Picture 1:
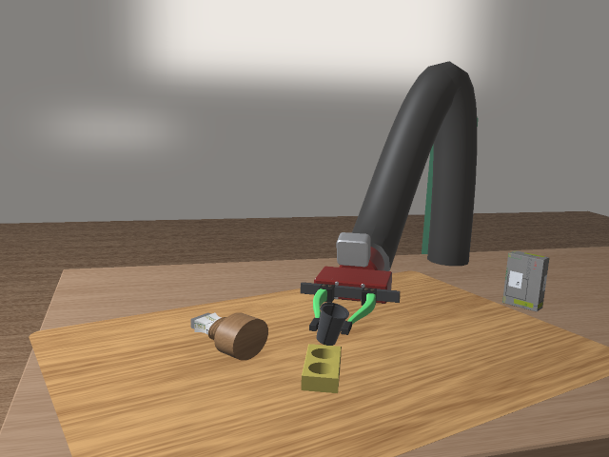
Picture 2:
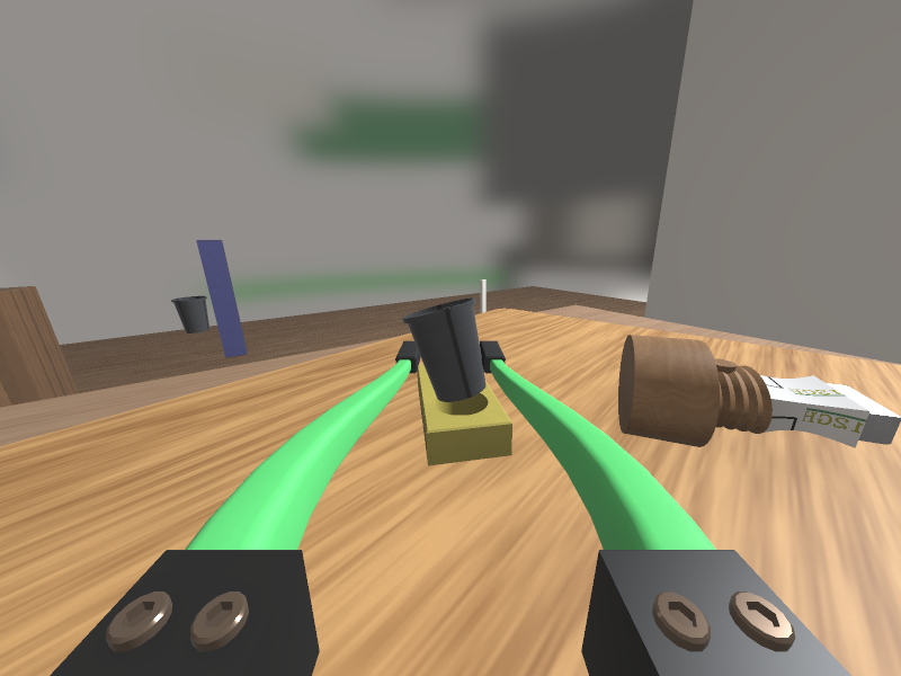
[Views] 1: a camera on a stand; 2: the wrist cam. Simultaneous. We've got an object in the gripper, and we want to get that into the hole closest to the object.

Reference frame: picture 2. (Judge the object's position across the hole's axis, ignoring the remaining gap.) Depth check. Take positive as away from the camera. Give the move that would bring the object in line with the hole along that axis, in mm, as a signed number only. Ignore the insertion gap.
+11.2

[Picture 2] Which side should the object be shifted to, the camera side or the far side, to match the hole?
The far side, 11.2 mm.

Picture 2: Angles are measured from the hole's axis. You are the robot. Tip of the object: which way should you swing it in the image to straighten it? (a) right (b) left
b

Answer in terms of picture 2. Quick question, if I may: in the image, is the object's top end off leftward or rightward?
It is off 14° leftward.

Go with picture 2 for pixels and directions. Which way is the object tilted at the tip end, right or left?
Right

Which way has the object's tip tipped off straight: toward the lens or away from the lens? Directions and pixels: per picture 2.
Toward the lens, by 6°.
